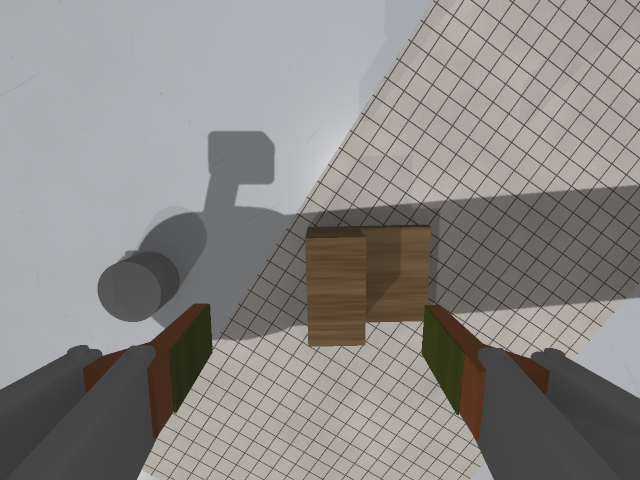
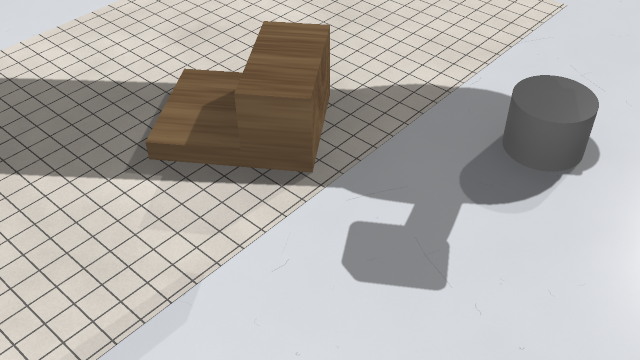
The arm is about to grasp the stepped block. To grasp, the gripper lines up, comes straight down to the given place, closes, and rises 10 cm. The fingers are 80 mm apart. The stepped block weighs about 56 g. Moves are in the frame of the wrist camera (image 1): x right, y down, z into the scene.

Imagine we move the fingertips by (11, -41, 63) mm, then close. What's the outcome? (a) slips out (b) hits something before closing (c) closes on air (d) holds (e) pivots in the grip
d
